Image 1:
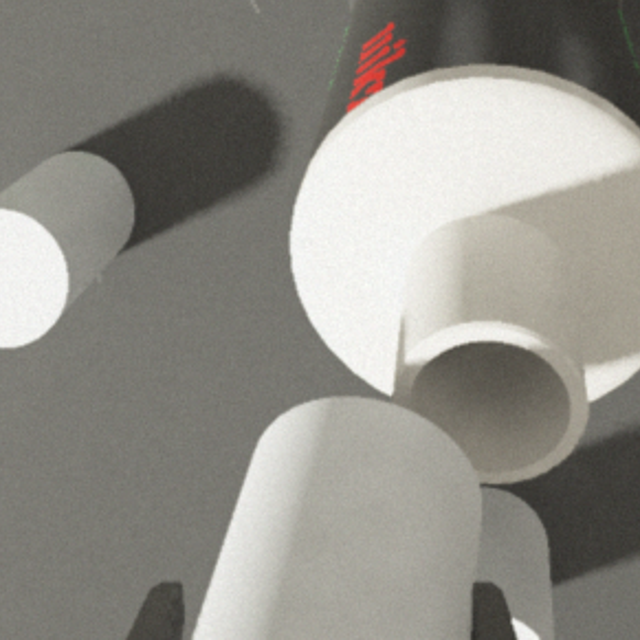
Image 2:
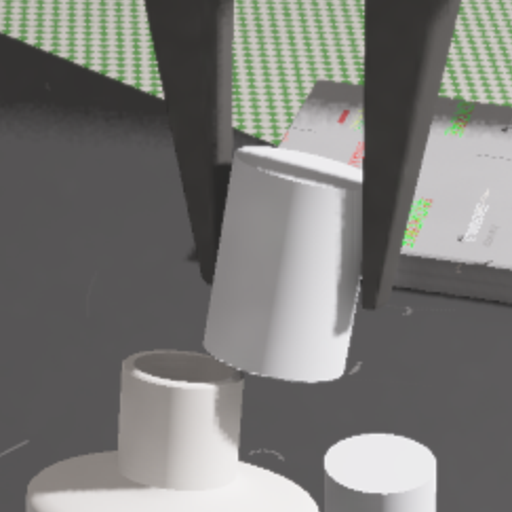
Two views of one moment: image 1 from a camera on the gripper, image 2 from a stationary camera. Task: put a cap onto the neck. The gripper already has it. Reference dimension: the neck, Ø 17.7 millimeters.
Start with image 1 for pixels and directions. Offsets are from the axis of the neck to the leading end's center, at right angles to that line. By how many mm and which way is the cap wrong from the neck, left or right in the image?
10.6 mm left
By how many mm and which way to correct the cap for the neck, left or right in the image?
10.6 mm right
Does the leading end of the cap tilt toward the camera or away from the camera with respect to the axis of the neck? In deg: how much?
Toward, 3 degrees
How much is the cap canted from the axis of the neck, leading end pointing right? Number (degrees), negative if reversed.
4
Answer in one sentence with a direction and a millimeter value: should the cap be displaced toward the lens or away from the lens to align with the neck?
It should be displaced 7.8 mm toward the lens.
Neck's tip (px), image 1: (489, 407)
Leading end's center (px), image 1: (366, 487)
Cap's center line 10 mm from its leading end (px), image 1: (343, 594)
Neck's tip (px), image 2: (183, 367)
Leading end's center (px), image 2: (273, 358)
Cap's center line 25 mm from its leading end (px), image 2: (302, 195)
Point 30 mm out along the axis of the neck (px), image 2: (195, 165)
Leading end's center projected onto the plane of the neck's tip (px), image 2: (272, 373)
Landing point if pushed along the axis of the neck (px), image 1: (368, 466)
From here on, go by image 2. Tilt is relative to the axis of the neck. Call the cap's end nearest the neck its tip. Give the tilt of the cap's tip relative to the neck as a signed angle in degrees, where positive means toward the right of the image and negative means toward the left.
-5°
